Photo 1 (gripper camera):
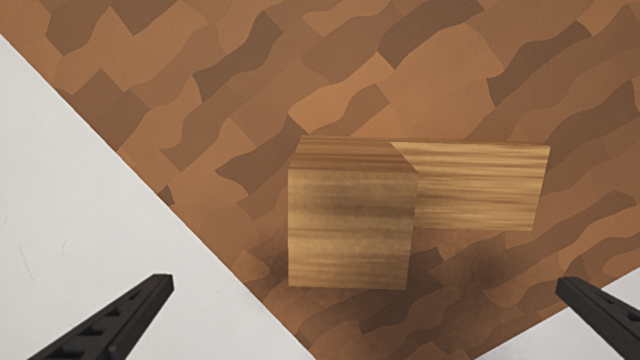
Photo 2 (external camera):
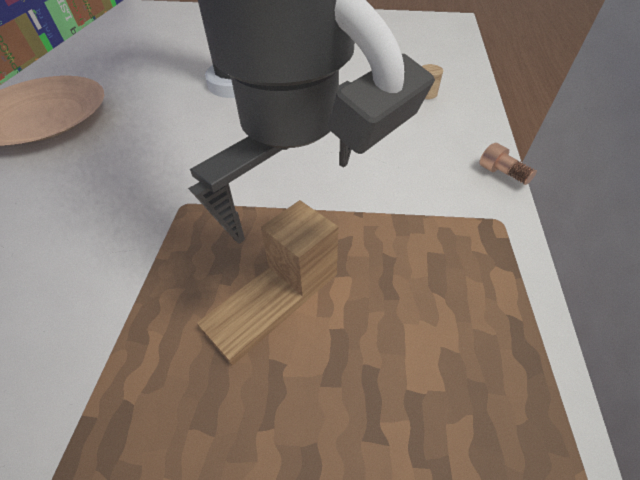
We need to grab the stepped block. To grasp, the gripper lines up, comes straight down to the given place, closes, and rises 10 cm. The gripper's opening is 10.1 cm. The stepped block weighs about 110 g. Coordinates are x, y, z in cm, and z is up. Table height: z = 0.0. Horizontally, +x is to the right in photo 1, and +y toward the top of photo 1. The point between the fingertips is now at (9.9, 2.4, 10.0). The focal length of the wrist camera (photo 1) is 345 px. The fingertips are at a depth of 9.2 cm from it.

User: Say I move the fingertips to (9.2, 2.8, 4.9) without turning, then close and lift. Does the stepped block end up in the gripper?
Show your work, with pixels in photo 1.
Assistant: Open fingertips: (208, 200) and (459, 201)
Their height above the table: 4.9 cm
Way in: clear.
The fingers overlap it by 1.9 cm from their tips.
Width at the pads: 4.3 cm
Once gripped, the pads press on it head-on.
Weight: about 110 g
Center of mass: (375, 195), 1.6 cm horizontally from the middle of where it's gripped
The pads can hold that.
Answer: Yes.
